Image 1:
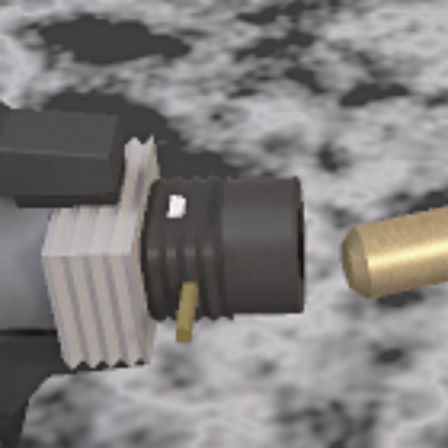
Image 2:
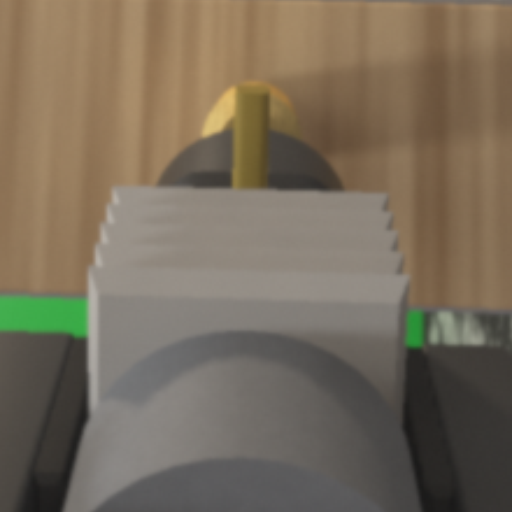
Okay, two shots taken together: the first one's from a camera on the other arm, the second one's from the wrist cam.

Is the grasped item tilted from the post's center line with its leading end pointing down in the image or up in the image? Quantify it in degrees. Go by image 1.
down, 10°

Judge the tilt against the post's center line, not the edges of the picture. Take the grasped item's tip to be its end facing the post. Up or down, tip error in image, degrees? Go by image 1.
Down 10°

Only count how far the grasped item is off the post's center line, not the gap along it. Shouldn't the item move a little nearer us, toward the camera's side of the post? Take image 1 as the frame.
Yes

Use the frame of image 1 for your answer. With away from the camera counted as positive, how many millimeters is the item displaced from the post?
5.7 mm

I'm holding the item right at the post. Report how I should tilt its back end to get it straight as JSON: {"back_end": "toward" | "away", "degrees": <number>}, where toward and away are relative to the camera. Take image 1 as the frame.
{"back_end": "toward", "degrees": 15}

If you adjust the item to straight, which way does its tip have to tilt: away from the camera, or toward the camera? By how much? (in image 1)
Away from the camera, 15 degrees

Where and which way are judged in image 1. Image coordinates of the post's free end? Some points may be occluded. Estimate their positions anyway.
(347, 266)

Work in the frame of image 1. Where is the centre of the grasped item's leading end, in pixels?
(300, 245)

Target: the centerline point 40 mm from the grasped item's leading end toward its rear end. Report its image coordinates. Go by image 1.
(38, 253)

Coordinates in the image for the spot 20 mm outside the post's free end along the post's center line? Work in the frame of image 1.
(215, 294)

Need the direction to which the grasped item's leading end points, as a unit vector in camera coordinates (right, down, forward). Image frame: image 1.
[1.00, -0.03, -0.07]

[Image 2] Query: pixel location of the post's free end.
(251, 143)

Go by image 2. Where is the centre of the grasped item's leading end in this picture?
(249, 221)

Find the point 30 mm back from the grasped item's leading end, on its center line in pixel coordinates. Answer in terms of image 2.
(245, 425)

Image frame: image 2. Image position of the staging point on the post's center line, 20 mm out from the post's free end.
(248, 167)

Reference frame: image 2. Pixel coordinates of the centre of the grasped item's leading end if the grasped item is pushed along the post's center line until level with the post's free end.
(250, 212)

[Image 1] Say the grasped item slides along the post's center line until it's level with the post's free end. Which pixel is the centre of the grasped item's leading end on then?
(333, 238)

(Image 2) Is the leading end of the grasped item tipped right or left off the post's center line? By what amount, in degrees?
0°
